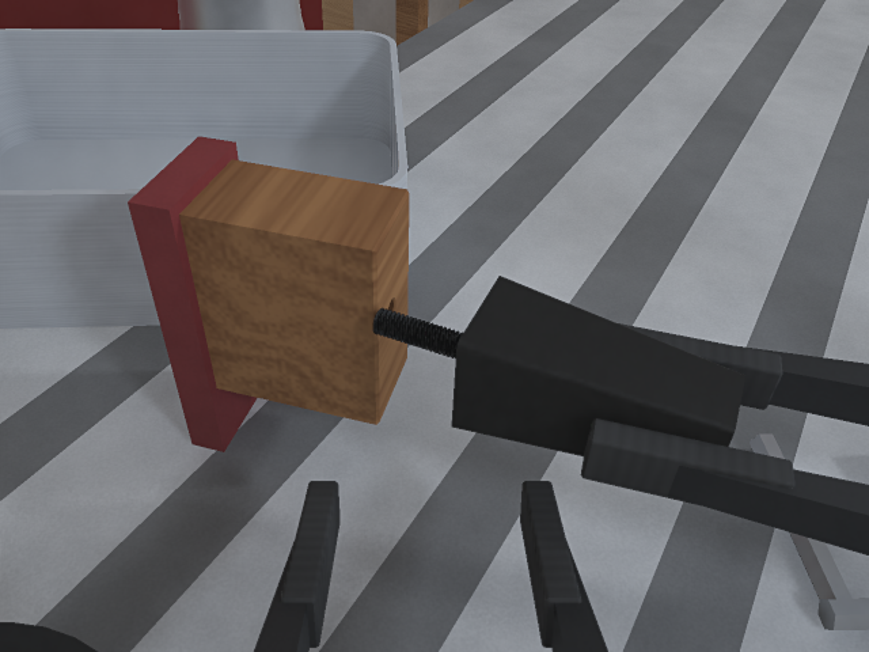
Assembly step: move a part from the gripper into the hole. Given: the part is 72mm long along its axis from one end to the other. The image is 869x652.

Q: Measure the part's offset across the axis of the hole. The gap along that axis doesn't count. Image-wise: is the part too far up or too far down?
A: Too far down

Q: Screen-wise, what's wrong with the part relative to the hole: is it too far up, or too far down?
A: It's too far down on the screen.

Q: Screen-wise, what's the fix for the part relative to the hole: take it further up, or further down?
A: Take it further up on the screen.

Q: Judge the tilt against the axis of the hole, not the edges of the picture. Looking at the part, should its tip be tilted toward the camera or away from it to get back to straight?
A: toward

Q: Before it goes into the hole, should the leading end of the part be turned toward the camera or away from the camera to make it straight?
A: toward

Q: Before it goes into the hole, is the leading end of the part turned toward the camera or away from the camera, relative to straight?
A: away

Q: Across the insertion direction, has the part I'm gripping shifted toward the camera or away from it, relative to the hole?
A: It has shifted toward the camera.

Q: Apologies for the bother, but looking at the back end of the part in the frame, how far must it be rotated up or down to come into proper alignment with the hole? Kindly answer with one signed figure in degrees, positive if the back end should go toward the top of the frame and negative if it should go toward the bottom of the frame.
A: +5°

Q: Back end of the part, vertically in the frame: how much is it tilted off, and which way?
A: 5°, down

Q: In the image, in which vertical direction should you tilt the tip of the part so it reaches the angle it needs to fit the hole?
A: Down
